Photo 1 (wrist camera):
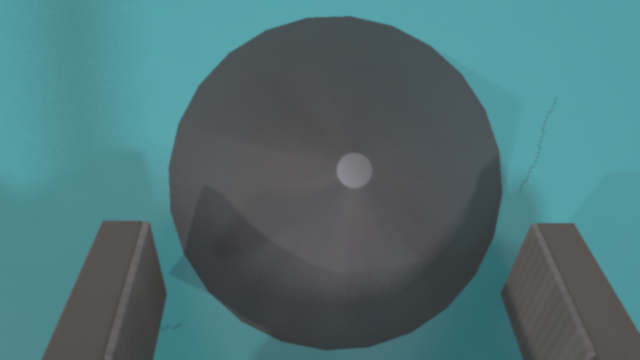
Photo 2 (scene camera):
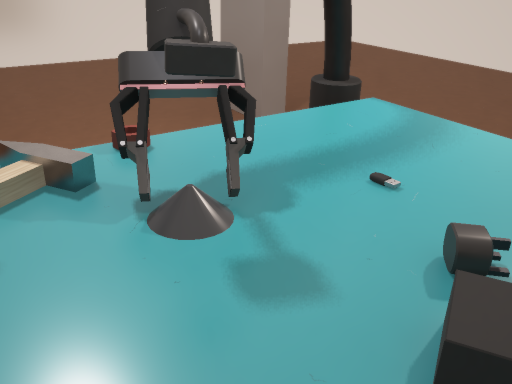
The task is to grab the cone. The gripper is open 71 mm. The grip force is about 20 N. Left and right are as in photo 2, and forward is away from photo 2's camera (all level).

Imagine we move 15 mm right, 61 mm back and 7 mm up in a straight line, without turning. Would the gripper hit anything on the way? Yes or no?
No
